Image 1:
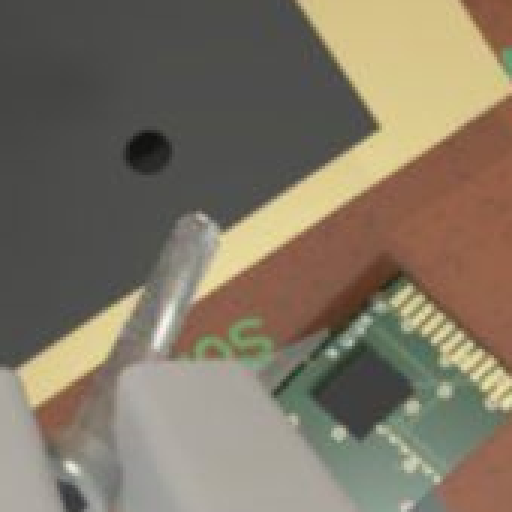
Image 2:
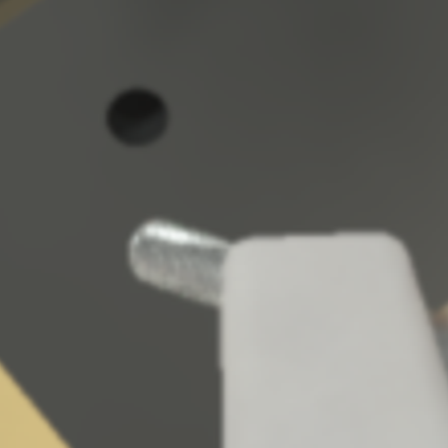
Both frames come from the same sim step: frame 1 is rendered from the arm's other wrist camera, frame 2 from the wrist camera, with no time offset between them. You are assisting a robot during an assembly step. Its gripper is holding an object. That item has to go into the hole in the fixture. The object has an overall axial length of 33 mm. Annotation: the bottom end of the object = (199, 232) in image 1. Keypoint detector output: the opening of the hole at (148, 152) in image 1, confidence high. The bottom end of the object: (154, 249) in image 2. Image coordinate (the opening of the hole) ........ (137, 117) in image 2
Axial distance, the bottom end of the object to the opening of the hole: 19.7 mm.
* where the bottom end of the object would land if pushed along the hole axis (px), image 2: (143, 117)
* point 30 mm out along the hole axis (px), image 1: (242, 283)
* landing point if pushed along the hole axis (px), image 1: (143, 152)
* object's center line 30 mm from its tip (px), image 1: (79, 468)
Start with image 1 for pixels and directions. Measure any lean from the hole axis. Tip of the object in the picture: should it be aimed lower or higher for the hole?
lower
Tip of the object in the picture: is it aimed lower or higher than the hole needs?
higher
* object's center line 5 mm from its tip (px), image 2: (197, 265)
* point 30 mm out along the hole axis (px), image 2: (152, 336)
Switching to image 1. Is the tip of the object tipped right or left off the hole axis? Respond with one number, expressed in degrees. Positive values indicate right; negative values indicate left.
31
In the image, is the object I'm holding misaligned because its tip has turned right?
Yes
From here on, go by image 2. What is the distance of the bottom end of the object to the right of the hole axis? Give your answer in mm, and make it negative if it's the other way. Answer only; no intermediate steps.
0.5
